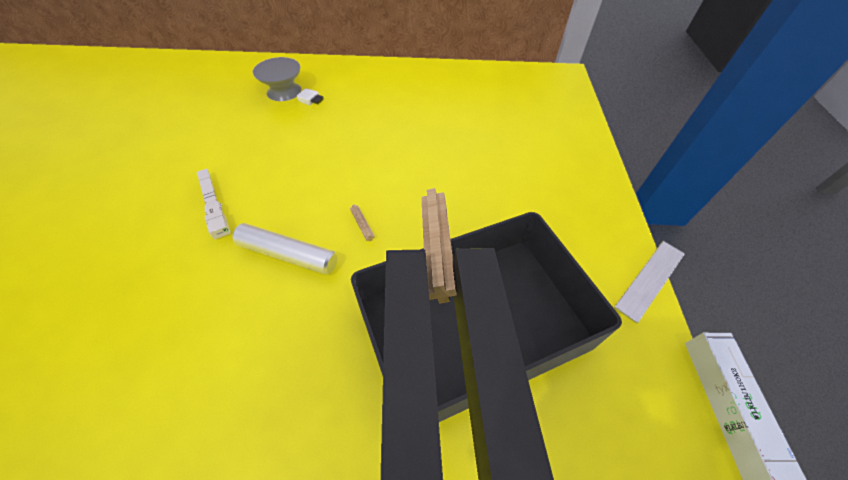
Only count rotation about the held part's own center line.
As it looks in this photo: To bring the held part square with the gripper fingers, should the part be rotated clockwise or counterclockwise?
Clockwise
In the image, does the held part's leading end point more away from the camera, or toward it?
Away
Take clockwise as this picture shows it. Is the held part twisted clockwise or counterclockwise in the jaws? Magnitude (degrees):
15 degrees counterclockwise
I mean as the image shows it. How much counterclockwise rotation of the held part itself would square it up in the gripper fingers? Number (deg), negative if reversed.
-15
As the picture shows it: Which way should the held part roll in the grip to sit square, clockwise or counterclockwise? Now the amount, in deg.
15 degrees clockwise
